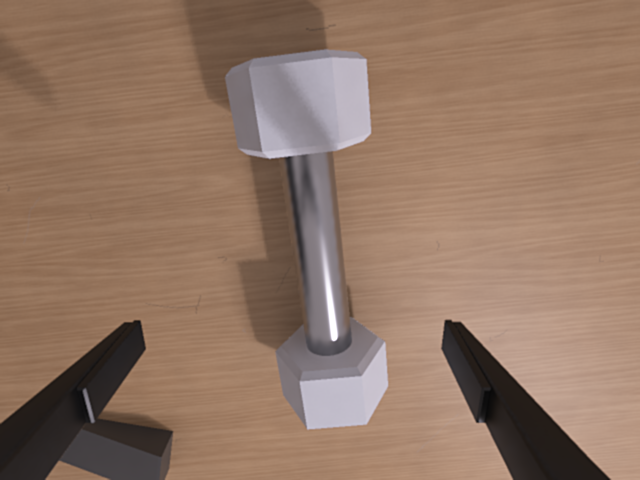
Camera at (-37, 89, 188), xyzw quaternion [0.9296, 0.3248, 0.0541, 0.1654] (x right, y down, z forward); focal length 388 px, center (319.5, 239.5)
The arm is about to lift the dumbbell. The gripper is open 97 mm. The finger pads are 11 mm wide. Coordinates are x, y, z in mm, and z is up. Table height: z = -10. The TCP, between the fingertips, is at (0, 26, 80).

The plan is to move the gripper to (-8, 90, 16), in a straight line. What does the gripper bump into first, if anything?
The dumbbell

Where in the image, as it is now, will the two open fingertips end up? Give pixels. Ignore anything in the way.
(267, 141) and (493, 140)

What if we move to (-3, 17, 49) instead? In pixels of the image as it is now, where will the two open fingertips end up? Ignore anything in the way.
(158, 301) and (398, 301)

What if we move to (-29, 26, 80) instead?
(64, 285) and (376, 284)

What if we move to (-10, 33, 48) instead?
(165, 262) and (413, 262)

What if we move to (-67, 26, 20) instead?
(68, 173) and (291, 172)
